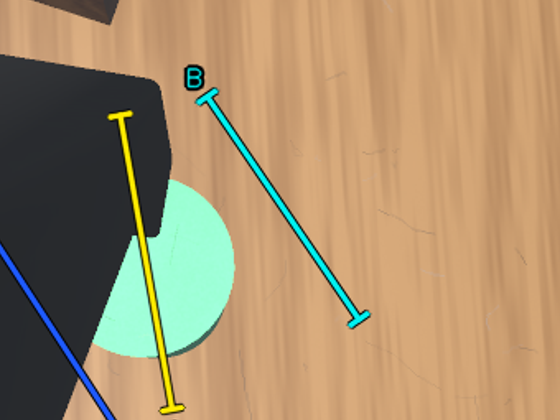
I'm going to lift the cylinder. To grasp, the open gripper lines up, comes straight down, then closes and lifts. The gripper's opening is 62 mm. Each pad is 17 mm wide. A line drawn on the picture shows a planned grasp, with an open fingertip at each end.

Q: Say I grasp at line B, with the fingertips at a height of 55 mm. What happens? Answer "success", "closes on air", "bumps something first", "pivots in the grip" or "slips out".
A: closes on air
